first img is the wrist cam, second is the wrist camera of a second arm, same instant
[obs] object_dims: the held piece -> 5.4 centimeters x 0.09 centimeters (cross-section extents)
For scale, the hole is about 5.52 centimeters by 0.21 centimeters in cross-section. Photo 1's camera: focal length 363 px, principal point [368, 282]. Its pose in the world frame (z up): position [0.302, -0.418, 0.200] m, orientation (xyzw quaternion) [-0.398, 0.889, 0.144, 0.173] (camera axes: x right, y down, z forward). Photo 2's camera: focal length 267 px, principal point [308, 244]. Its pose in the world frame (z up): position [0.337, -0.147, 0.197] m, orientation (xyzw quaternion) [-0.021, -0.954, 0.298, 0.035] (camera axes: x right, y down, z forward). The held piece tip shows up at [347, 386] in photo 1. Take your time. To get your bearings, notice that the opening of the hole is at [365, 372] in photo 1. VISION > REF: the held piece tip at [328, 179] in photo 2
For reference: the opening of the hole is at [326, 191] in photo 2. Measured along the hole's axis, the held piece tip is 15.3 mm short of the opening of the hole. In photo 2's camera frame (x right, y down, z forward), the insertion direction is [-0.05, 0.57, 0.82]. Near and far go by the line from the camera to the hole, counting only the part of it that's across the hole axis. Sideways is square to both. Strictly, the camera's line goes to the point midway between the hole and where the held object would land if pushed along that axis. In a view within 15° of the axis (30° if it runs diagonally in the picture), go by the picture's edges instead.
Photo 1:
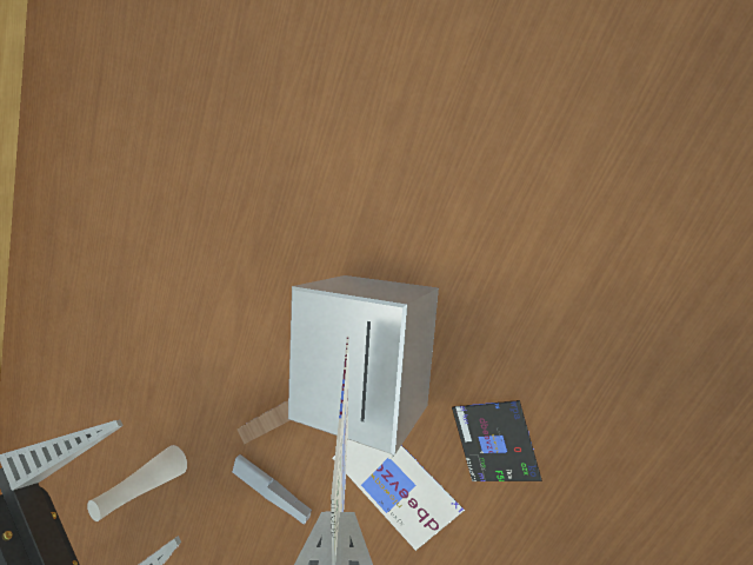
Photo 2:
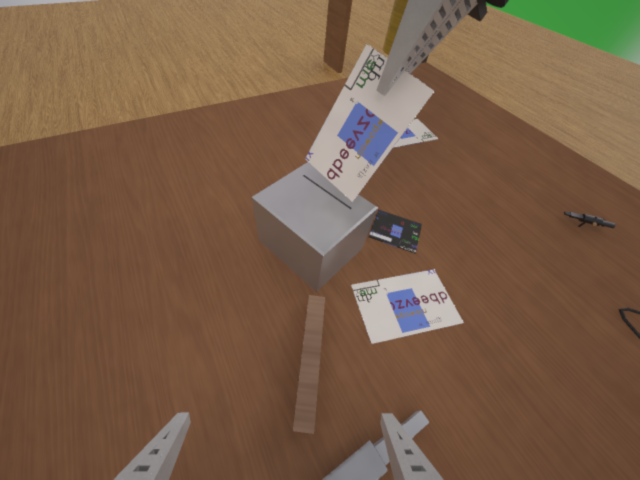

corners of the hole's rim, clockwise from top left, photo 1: [367, 321], [370, 322], [364, 422], [360, 420]
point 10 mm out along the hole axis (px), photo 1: [356, 379]
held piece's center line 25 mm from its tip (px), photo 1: [345, 421]
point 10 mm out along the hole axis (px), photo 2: [327, 182]
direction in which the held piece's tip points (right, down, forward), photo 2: [-0.46, 0.66, 0.59]
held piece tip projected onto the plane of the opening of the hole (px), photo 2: [326, 193]
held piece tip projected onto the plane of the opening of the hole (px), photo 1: [361, 375]

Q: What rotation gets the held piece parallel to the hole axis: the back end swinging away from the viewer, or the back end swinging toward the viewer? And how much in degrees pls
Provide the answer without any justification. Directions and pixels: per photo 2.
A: toward, 17 deg

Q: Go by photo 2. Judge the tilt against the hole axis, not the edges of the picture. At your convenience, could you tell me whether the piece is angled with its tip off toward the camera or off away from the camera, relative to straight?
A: Toward

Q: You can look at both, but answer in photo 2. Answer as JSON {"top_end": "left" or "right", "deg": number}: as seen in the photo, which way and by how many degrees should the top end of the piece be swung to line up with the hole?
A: {"top_end": "left", "deg": 22}

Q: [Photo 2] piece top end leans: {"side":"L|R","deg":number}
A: {"side":"R","deg":22}

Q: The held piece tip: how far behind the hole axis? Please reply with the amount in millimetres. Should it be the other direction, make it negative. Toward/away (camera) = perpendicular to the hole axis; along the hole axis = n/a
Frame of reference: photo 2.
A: -2.9
